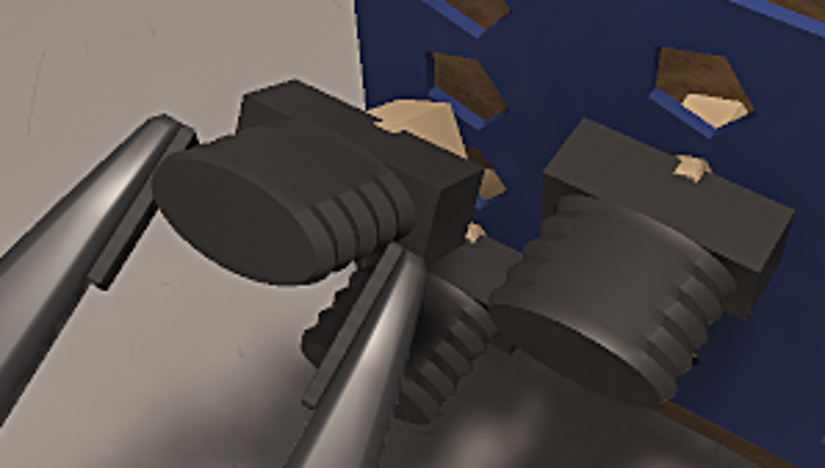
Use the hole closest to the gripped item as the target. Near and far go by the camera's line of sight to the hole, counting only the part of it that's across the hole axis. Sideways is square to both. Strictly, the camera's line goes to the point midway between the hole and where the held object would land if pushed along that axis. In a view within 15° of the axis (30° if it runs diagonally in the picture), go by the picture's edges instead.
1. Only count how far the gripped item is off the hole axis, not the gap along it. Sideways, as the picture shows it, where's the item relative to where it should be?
Too far right

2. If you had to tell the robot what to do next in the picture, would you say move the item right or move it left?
I'd say move it left.

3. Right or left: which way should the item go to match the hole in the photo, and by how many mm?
Left, 0.8 mm

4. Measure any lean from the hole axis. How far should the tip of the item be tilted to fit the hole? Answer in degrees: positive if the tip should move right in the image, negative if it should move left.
-14.7°

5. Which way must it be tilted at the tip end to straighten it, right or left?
left

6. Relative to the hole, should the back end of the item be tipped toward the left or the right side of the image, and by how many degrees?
Toward the right side, 14.7 degrees

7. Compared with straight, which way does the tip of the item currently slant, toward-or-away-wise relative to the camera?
Away from the camera

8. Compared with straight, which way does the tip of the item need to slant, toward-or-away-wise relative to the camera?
Toward the camera
